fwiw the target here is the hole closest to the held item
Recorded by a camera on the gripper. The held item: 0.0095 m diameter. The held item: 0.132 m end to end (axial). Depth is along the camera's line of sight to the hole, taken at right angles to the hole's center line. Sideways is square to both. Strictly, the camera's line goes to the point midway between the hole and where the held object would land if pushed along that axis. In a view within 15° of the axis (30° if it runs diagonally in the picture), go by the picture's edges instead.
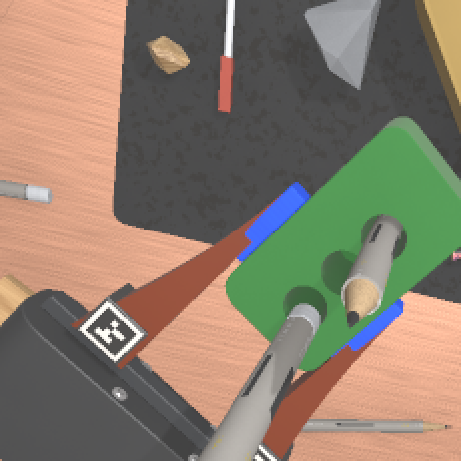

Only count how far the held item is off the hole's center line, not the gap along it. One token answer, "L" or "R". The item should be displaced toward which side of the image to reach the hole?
L

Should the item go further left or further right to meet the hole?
left

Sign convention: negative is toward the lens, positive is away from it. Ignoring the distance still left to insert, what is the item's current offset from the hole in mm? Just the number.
-1.2
